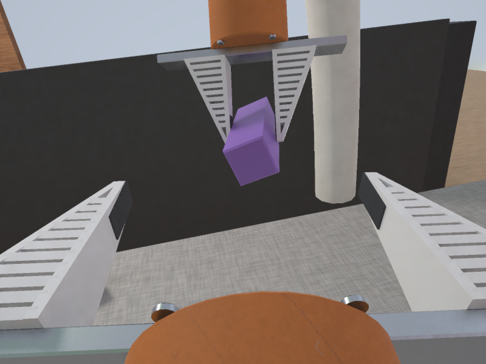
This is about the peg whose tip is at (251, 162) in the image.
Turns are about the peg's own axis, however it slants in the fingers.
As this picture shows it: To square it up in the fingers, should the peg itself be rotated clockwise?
Yes

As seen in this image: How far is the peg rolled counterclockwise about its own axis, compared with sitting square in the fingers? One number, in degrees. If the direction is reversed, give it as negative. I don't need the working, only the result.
+18.9

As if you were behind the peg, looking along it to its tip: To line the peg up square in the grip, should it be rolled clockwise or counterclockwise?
Counterclockwise

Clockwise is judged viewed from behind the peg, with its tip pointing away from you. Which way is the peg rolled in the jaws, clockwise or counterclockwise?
Clockwise
